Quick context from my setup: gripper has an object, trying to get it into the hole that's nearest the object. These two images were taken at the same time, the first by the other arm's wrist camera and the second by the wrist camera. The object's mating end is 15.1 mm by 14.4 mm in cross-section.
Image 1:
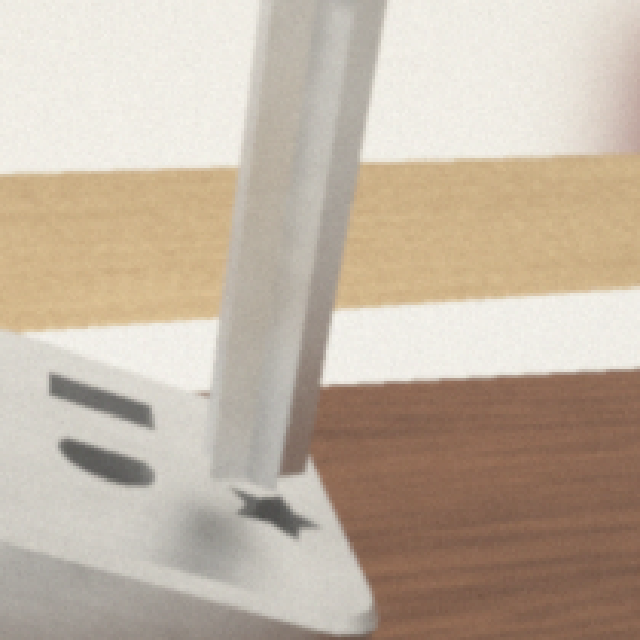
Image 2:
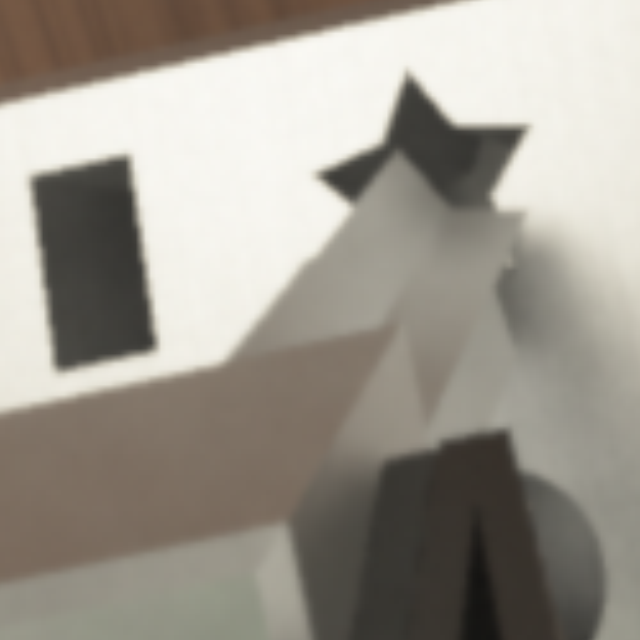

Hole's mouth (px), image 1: (273, 512)
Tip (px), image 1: (250, 469)
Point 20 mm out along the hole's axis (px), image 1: (329, 387)
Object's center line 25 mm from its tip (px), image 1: (277, 292)
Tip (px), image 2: (424, 272)
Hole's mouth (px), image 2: (427, 187)
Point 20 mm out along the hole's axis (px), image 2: (368, 170)
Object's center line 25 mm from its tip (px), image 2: (364, 375)
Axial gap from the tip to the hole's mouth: 5.1 mm
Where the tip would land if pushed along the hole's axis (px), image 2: (438, 274)
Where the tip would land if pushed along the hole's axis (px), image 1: (237, 500)
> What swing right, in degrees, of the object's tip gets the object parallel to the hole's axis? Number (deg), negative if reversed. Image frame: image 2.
2.5
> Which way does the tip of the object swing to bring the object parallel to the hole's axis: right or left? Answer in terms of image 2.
Right
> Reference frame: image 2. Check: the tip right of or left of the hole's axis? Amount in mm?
0.8 mm right
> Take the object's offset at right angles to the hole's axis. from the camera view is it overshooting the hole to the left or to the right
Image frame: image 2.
to the right
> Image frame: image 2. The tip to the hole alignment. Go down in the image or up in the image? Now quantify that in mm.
5.6 mm up
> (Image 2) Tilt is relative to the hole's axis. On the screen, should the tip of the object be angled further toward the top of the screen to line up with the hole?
No
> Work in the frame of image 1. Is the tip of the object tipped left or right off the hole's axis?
Right
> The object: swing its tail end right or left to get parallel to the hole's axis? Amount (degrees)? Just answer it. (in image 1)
13.3° right
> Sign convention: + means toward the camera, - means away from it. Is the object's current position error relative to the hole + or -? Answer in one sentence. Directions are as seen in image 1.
The error is +.
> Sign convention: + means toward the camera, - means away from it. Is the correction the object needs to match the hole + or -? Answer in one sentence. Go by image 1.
The correction is -.
